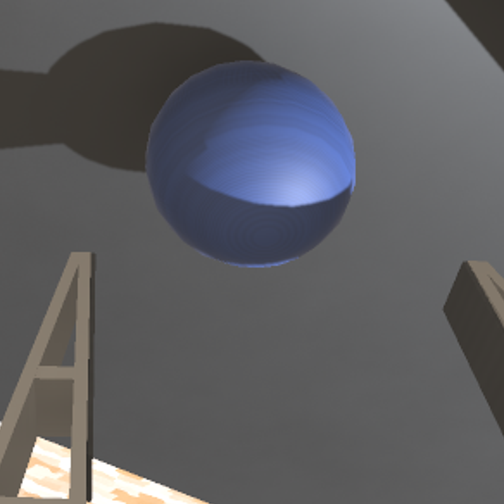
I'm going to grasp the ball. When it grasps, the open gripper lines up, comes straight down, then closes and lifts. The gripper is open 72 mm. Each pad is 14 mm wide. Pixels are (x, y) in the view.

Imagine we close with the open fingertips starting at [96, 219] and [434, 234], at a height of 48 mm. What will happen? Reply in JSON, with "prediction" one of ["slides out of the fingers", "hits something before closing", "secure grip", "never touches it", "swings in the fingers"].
{"prediction": "secure grip"}
